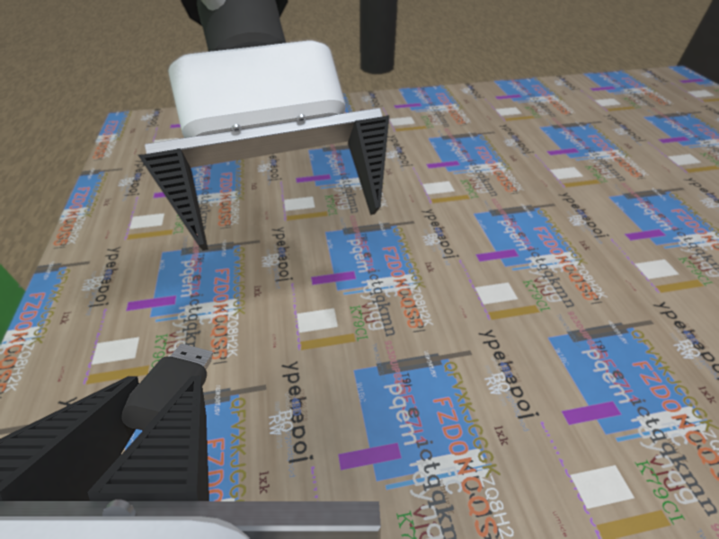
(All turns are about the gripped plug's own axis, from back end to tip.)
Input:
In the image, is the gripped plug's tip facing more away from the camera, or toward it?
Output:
away
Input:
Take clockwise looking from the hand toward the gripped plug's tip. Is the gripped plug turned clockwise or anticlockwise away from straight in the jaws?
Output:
clockwise
